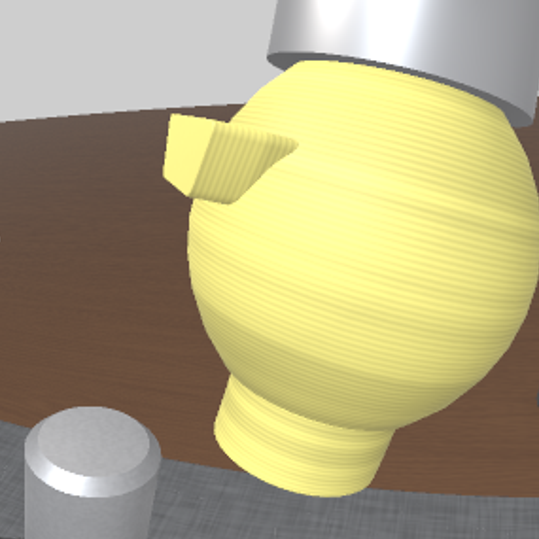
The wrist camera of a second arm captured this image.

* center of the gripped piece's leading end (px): [295, 447]
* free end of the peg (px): [93, 439]
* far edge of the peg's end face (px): [107, 408]
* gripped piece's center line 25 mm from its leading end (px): [351, 286]
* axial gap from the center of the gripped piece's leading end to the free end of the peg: 2.5 mm
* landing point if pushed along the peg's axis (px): [291, 460]
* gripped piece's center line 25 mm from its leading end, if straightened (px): [338, 293]

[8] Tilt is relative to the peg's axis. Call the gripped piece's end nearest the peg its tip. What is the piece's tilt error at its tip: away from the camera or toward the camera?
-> The tip is off by 9.6° toward the camera.

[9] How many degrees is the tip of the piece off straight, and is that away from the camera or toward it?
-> 9.6°, toward the camera

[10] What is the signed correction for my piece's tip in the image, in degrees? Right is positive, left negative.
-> 5.7°

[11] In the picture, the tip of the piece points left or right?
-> left

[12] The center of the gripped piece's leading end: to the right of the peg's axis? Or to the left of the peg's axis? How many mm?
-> right, 29.2 mm

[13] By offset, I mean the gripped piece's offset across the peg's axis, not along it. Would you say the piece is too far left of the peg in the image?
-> No
